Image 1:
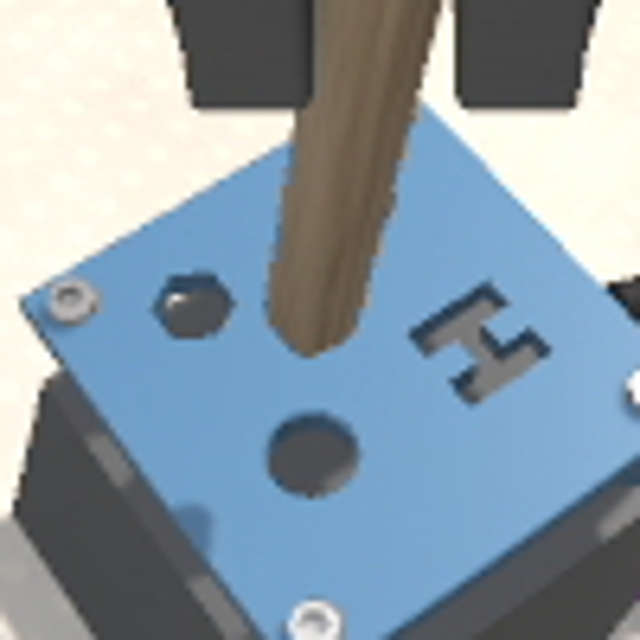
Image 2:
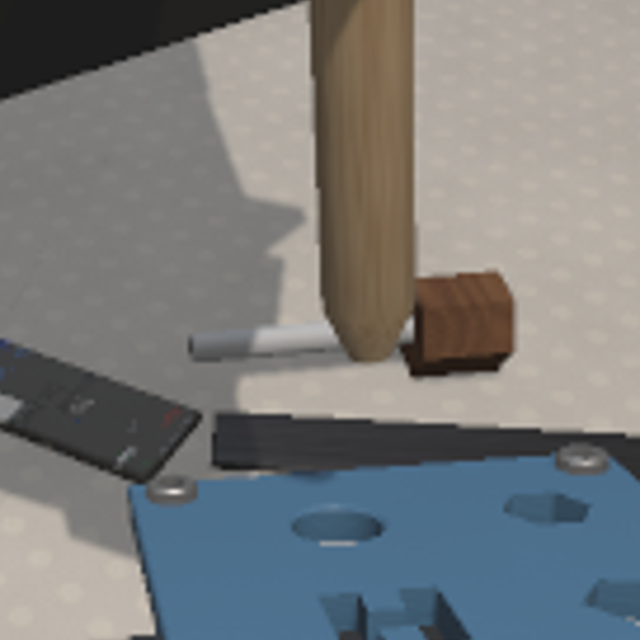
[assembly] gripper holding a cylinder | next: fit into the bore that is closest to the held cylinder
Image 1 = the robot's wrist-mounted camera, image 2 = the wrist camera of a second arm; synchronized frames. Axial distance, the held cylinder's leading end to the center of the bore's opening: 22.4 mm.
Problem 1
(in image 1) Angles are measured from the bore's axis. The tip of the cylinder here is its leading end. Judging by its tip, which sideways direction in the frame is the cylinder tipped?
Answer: Left

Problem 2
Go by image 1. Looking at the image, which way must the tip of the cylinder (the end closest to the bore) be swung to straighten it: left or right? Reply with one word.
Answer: right
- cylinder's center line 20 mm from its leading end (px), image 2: (365, 189)
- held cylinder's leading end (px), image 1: (305, 337)
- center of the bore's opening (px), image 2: (337, 523)
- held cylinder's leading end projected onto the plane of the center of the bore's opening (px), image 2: (365, 529)
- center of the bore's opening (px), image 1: (310, 454)
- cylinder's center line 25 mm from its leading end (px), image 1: (332, 213)
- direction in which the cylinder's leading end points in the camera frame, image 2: [0.12, 0.85, 0.51]
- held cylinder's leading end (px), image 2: (369, 354)
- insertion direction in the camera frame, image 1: [0.00, 0.57, 0.82]
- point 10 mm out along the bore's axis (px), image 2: (338, 448)
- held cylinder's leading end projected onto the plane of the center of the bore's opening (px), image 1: (313, 426)
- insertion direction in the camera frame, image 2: [0.05, 0.92, 0.39]
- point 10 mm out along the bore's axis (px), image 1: (306, 417)

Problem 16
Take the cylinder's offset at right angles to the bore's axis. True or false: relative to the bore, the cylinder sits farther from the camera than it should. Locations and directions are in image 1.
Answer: True
